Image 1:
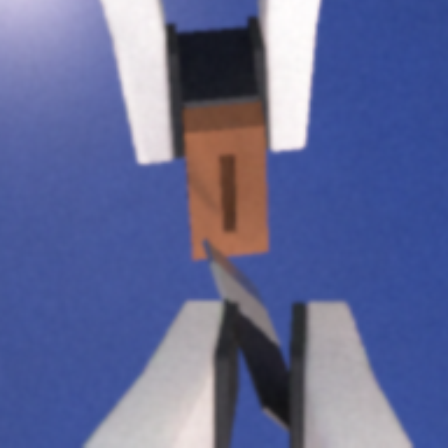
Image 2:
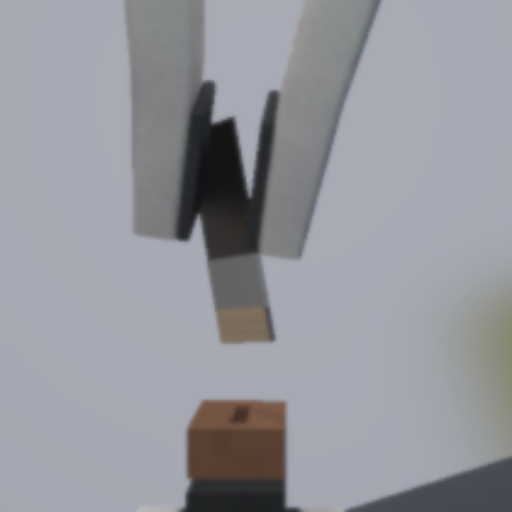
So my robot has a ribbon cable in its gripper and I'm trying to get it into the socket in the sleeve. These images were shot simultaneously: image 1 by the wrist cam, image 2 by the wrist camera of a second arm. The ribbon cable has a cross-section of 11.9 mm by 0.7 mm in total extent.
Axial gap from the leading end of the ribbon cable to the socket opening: 7.4 mm
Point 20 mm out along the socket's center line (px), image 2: (241, 232)
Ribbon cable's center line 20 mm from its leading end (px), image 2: (217, 172)
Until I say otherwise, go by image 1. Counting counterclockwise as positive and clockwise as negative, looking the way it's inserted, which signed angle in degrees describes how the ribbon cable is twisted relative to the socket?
31.8°
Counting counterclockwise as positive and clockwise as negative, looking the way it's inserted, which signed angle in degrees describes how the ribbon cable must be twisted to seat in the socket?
-31.8°
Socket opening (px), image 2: (240, 413)
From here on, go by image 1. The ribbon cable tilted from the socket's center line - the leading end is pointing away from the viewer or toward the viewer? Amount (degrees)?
Away, 0.1 deg
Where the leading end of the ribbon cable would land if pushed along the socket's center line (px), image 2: (247, 407)
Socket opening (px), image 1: (228, 195)
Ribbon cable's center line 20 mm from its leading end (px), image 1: (276, 390)
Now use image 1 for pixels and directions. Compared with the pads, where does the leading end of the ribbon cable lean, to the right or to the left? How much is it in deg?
Left, 19.1 deg
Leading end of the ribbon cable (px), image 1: (229, 264)
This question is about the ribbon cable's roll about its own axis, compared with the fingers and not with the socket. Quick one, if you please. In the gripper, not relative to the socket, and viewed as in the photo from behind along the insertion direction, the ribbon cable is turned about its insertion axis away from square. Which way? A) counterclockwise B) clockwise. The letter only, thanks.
A
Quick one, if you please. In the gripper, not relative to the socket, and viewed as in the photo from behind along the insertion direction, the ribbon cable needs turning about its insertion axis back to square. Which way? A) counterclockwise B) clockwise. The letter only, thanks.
B
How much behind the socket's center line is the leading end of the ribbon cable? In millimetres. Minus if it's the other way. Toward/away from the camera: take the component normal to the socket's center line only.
4.8
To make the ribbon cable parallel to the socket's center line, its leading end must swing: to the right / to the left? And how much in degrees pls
Right, 10.3 deg
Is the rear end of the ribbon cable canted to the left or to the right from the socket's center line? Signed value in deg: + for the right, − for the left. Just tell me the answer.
10.3
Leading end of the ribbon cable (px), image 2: (247, 342)
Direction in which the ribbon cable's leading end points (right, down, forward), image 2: [0.18, 0.98, -0.11]
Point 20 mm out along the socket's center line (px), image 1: (242, 315)
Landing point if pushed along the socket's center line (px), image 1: (225, 223)
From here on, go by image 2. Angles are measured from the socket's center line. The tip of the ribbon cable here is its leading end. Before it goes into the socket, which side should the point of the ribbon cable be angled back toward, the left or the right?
It should be angled back toward the left.
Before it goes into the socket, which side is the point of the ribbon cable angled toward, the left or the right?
It's angled toward the right.
